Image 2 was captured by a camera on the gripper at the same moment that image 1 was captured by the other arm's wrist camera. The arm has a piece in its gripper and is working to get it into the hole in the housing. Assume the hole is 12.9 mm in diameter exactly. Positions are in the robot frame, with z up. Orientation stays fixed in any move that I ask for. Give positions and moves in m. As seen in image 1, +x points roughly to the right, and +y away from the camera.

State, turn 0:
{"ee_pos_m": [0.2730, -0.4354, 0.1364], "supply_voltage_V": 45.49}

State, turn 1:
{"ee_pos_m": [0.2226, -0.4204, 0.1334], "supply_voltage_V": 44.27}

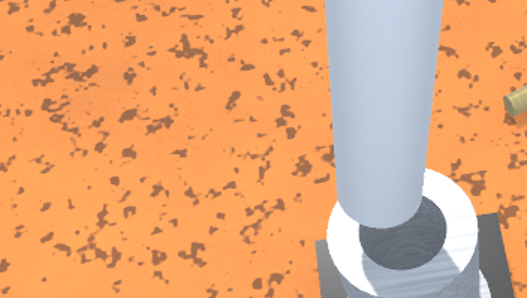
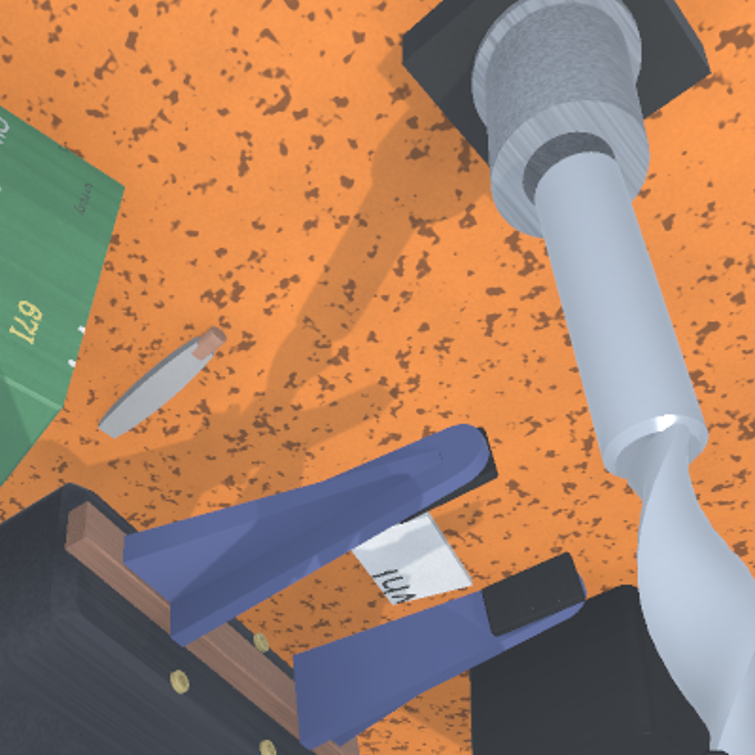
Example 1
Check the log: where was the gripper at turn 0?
[0.2730, -0.4354, 0.1364]
